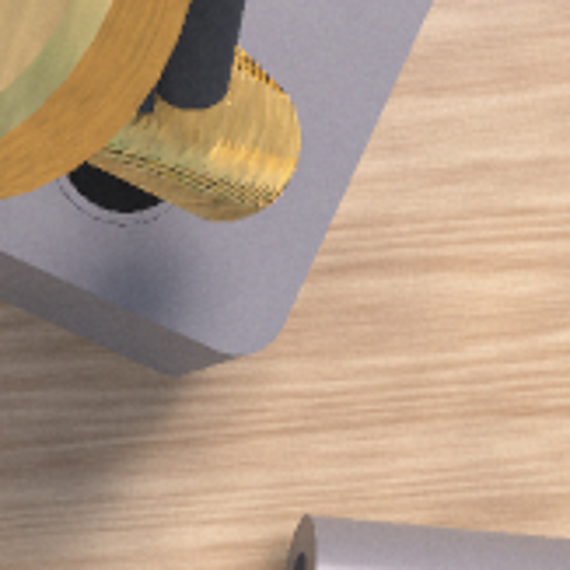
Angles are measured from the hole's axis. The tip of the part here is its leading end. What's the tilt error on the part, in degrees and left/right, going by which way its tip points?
21° right
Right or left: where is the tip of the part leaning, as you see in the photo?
right
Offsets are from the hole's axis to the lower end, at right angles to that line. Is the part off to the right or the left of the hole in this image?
The right
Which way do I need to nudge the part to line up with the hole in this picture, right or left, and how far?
Left, 12 mm
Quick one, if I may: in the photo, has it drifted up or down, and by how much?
Down, 6 mm
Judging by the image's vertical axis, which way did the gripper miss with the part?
Down
